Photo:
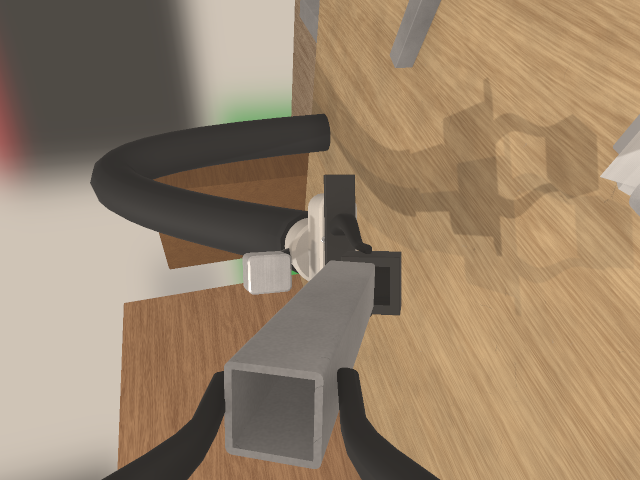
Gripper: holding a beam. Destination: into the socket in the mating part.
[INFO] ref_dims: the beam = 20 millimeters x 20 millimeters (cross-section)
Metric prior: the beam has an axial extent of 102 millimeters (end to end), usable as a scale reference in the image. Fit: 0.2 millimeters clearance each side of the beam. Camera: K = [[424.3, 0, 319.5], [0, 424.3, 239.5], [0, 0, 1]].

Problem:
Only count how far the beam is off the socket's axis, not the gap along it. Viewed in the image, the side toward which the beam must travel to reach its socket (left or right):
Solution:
Right
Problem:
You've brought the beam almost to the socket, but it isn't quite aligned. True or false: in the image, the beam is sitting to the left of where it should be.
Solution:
True
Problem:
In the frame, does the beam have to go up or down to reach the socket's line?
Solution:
It has to go down in the frame.
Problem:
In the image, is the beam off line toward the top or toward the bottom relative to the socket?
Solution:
Toward the top
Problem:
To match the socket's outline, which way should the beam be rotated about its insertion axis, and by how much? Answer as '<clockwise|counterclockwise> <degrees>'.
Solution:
counterclockwise 3
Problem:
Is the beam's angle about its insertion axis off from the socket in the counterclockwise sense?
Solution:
No.
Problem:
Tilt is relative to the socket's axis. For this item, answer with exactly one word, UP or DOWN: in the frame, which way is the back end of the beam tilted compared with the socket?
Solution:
DOWN
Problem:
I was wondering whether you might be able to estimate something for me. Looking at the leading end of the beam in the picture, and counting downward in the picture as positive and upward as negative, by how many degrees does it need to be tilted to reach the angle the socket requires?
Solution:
+3°
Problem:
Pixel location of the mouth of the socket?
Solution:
(370, 285)
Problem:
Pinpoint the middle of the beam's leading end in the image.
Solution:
(350, 284)
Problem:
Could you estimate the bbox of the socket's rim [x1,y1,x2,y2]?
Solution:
[350, 266, 389, 305]
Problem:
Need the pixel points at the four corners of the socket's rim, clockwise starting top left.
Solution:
(350, 266), (389, 266), (389, 305), (351, 304)
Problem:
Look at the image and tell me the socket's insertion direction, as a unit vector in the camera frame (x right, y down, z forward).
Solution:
[0.22, -0.10, 0.97]
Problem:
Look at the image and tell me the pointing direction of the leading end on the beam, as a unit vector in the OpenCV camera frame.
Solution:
[0.22, -0.15, 0.96]
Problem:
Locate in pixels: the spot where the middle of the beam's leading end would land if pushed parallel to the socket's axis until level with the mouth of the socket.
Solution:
(362, 268)
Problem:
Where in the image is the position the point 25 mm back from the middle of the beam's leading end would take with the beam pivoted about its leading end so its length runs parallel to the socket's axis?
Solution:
(340, 298)
